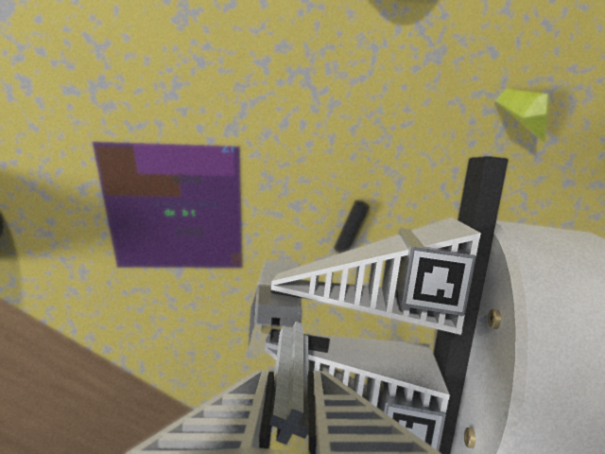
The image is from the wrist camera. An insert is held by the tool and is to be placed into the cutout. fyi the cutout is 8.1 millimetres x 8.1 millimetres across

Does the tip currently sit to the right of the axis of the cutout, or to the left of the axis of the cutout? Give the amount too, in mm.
Right, 5.7 mm

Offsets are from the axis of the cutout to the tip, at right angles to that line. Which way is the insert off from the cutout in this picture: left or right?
right

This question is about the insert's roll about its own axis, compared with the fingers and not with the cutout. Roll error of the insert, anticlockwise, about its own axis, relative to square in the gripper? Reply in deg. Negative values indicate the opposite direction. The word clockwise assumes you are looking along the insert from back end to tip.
-24

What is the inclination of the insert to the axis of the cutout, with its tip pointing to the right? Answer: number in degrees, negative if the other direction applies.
1

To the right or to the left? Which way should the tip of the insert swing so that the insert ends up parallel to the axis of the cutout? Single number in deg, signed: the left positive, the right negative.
1

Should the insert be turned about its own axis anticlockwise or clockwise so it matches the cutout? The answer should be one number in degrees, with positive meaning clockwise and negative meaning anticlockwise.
-20

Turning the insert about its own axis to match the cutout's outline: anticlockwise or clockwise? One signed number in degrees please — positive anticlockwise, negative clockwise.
20

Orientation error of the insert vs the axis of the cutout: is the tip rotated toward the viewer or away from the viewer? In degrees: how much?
Toward, 2 deg
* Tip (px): (293, 334)
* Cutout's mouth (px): (274, 330)
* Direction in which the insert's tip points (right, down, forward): [0.00, -0.19, 0.98]
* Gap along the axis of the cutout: 4.0 mm
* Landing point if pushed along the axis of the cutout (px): (293, 328)
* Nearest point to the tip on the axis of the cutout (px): (274, 336)
